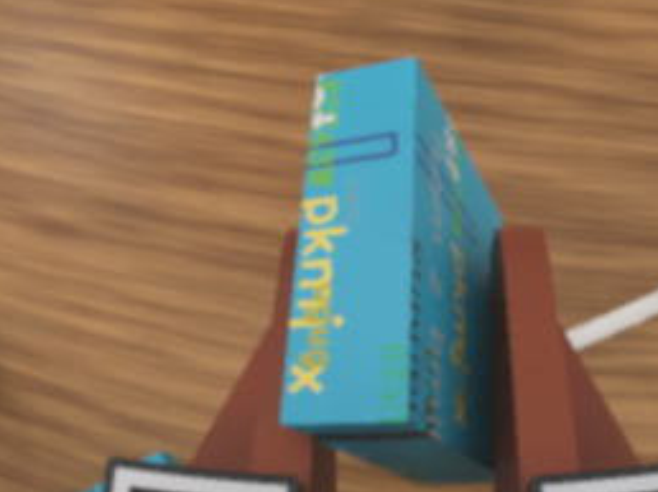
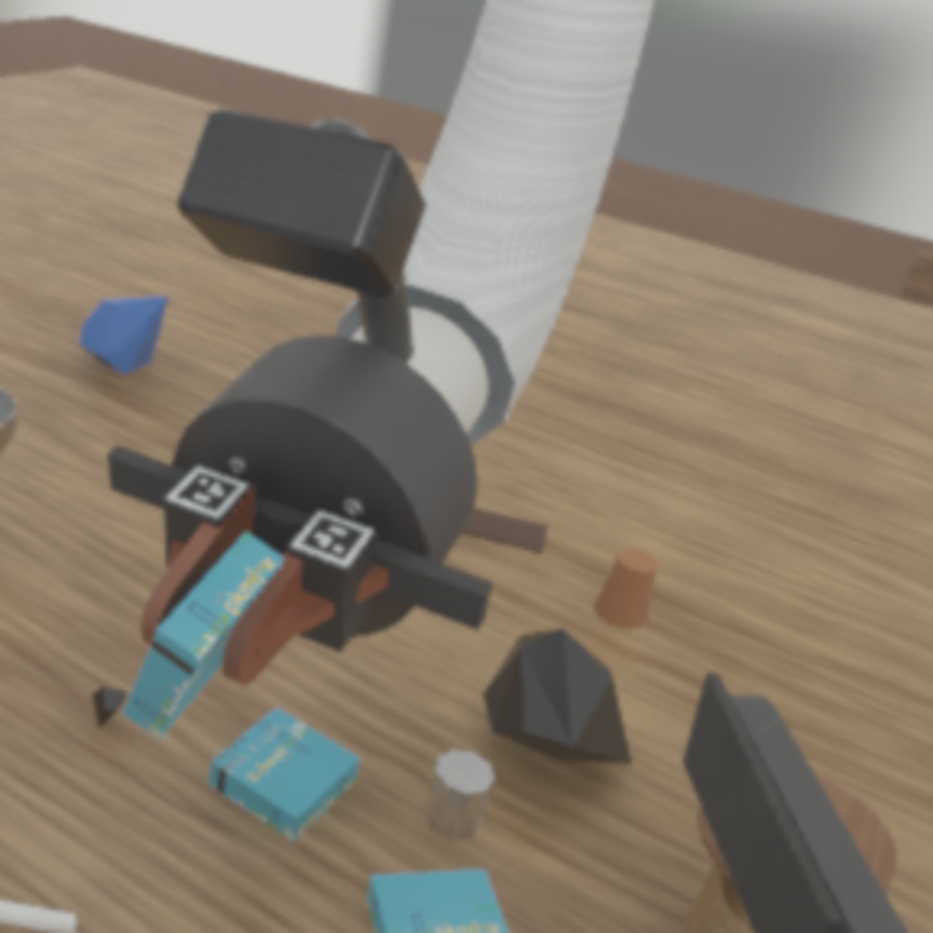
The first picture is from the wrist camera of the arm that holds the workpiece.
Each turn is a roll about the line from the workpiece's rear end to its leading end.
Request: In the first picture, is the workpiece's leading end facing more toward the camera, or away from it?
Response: away
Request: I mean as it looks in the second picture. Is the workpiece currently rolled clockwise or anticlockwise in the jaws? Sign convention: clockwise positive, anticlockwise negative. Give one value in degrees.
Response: 18.6
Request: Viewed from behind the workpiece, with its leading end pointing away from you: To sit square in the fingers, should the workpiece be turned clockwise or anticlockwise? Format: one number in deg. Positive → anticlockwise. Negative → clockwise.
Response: -18.6
